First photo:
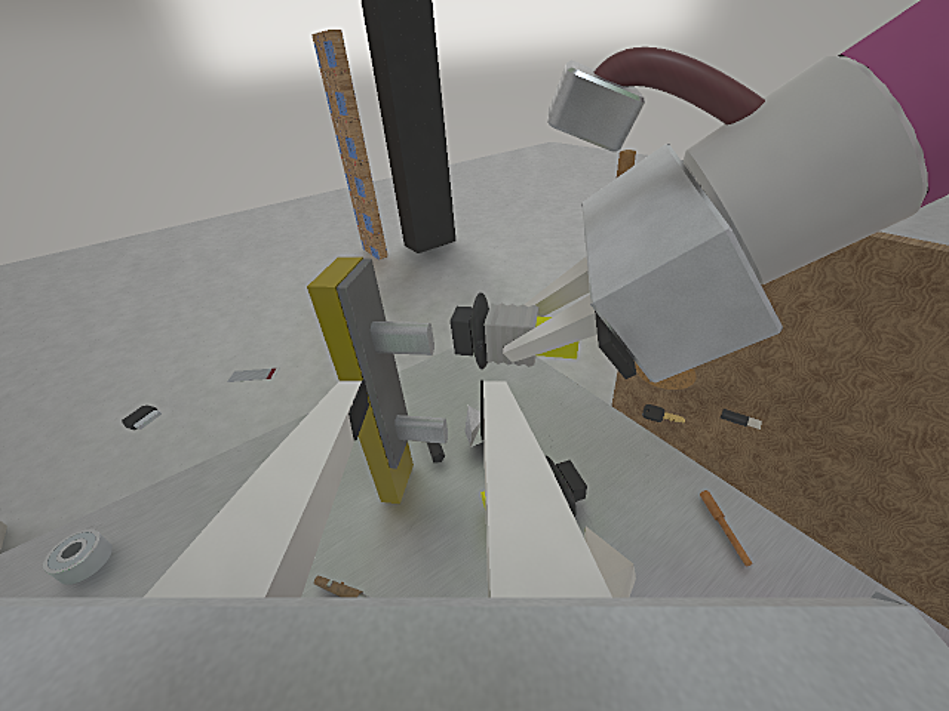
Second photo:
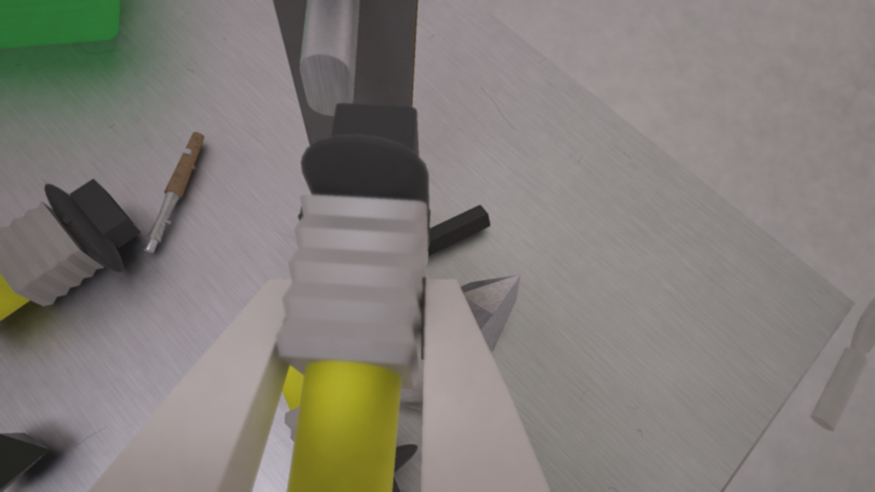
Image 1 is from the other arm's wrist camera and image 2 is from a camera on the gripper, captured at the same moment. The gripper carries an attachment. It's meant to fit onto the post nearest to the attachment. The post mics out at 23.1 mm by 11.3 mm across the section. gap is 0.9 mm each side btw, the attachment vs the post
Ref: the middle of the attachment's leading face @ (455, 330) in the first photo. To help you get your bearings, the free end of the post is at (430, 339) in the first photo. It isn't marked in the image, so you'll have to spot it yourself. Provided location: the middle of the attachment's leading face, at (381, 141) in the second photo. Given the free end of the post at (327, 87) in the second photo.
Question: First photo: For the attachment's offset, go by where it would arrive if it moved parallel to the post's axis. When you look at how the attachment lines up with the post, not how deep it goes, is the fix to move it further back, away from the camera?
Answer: No

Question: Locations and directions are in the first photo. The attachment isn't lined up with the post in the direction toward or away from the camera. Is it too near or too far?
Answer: Too far

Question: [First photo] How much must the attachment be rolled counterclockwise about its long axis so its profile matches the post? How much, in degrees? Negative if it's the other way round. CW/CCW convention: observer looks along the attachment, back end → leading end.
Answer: -4

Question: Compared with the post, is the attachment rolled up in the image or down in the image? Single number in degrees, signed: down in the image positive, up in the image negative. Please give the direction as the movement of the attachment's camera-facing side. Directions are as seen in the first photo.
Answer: 4

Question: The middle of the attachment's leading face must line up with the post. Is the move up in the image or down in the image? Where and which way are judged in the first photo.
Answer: Down

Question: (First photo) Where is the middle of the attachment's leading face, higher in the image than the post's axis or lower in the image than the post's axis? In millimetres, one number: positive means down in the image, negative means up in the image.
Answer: -6

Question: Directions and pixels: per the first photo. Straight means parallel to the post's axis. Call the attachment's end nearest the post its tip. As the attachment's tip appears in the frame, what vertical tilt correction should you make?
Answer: Tip tilted down

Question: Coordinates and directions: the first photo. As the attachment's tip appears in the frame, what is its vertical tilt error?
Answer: Tip tilted up

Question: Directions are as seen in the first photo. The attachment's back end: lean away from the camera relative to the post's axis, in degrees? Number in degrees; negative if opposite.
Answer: -3

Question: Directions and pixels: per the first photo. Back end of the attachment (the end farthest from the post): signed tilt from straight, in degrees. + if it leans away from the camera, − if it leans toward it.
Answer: -3°

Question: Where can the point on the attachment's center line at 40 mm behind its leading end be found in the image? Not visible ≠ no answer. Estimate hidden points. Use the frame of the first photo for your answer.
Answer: (514, 334)

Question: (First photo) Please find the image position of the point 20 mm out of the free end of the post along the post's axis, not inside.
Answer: (460, 340)

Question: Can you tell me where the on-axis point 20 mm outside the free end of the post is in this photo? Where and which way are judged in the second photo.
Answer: (321, 159)

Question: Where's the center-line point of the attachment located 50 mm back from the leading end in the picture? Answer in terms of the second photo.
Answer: (357, 353)

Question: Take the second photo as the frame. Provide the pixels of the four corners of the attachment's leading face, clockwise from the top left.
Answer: (335, 101), (417, 106), (420, 174), (353, 171)

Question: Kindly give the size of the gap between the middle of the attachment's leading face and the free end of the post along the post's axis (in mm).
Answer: 14 mm

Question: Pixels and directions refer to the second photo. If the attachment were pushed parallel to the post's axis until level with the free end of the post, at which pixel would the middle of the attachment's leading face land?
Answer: (383, 93)

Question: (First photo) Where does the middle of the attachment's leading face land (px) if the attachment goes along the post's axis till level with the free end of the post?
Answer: (436, 330)
